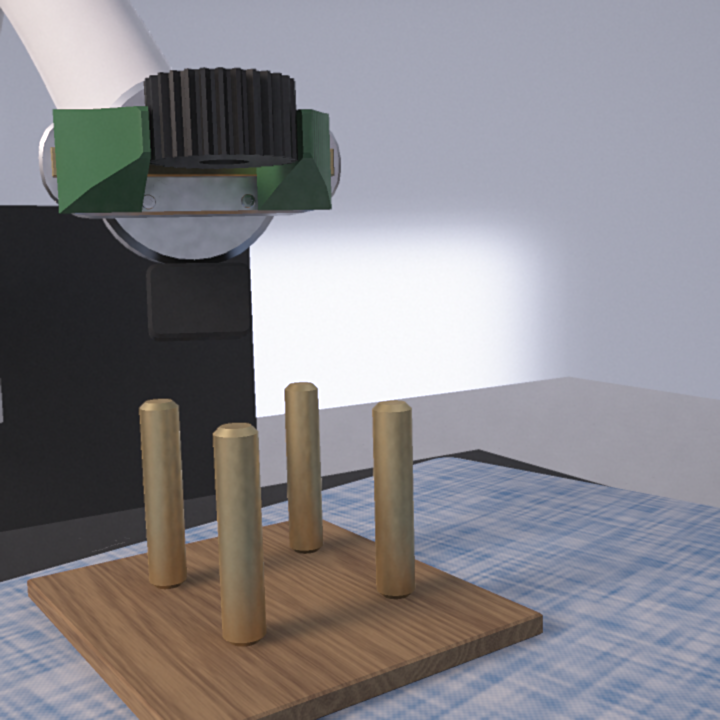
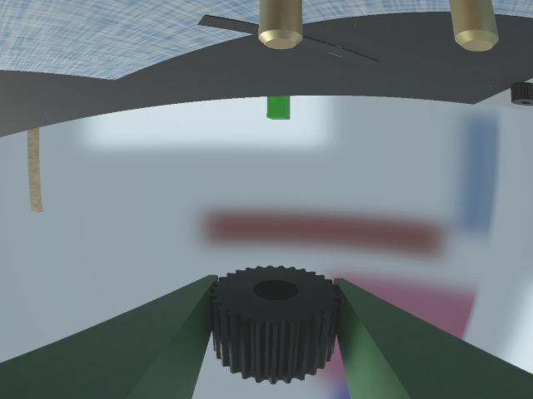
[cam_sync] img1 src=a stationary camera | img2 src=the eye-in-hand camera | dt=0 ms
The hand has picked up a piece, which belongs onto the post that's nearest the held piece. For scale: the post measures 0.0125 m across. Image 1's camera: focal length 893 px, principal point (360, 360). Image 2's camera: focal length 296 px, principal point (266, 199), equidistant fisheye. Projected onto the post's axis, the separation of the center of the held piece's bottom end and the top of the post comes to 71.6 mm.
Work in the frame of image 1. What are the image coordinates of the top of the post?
(235, 425)

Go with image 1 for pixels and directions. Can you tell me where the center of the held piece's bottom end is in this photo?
(223, 162)

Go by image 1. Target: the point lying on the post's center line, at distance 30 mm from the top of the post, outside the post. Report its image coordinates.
(230, 317)

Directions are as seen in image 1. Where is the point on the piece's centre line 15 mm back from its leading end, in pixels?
(221, 104)

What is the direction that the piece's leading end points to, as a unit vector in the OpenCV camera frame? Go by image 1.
[0.03, 0.99, 0.13]

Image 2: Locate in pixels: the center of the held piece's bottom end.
(275, 289)

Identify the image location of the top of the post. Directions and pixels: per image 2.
(280, 44)

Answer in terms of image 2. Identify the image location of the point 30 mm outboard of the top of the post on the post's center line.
(279, 148)

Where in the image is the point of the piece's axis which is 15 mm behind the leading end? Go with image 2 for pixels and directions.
(274, 329)

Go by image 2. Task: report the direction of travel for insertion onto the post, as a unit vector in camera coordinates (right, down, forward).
[0.02, -0.99, -0.16]

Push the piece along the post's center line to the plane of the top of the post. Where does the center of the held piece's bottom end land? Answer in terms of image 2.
(280, 44)

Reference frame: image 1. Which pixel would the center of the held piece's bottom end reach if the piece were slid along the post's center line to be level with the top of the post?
(235, 425)
